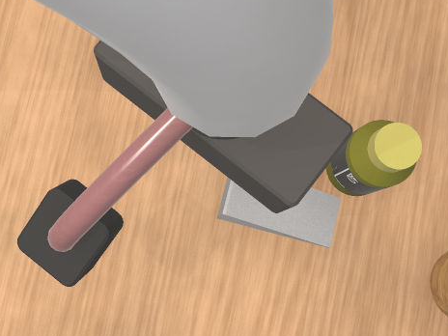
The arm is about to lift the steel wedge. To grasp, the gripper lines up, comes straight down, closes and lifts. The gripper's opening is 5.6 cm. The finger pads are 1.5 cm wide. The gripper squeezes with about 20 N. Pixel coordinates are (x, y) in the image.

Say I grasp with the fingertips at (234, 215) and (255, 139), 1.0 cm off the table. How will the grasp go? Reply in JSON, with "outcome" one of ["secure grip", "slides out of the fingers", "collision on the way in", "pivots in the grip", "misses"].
{"outcome": "collision on the way in"}
